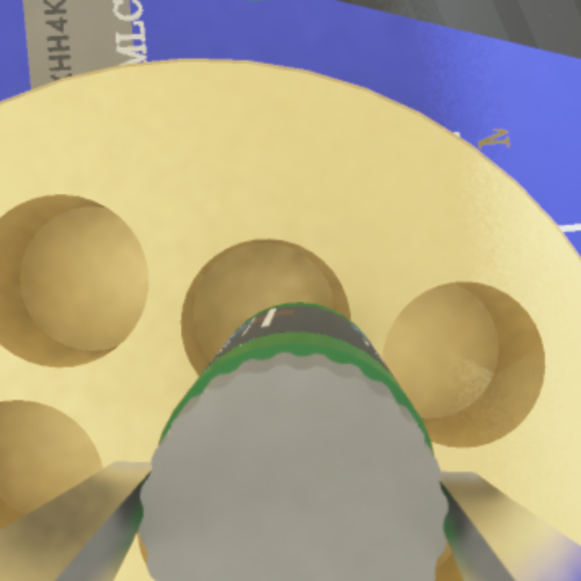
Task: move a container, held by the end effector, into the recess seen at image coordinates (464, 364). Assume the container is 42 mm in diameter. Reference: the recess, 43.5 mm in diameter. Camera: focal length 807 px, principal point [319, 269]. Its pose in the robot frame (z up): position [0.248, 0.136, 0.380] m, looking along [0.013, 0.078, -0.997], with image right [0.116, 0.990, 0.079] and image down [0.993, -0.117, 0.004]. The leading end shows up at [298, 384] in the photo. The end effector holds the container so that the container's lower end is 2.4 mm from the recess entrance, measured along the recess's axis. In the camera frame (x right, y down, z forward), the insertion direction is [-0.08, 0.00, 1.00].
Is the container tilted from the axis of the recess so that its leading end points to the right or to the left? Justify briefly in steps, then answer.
Leading end at [298, 384]
50 mm back along its center line: [297, 429]
If it were straight, that would be at [312, 422]
The difference has a component of 15.3 px to the left
At about 5.21 px/mm, that's 15.3 / 5.21 = 2.9 mm
Its tail end leans asin(2.9 / 50) = 3° that way, so its leading end points to the right
So: Right
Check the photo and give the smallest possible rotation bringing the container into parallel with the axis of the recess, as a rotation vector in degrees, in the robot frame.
[-4, -1, 0]
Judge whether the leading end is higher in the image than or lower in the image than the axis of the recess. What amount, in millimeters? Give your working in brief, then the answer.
Leading end at [298, 384], recess at [464, 364]
Gap along the axis ≈ 2.4 mm
Pushed straight in, it lands at [298, 382]
Its miss has a component of 16.4 px toward the bottom of the picture
Scale that way ≈ 3.87 px/mm
Offset = 16.4 / 3.87 = 4.2 mm
So: Lower, 4.2 mm
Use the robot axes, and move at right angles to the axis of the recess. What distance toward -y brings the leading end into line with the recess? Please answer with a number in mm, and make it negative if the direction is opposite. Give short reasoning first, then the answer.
Move to the right ≈ 43.3 mm, along [0.12, 0.99, 0.00]
Move toward the bottom of the picture ≈ -4.2 mm, along [0.99, -0.12, 0.00]
y: 43.3 × 0.99 + -4.2 × -0.12 = 43.4 mm
So: -43.4
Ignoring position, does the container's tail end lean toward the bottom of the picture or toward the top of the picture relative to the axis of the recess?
Down
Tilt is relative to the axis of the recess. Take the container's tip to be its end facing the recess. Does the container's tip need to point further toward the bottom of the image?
Yes
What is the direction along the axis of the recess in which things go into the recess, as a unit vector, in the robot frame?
[0.00, 0.00, -1.00]
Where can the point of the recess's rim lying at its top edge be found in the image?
[464, 281]
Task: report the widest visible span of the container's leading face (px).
150 px
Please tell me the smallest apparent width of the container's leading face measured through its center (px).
148 px
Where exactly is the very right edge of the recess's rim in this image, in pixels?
[545, 363]
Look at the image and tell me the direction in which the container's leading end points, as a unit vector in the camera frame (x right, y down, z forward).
[-0.02, -0.03, 1.00]
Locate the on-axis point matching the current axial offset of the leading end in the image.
[466, 365]
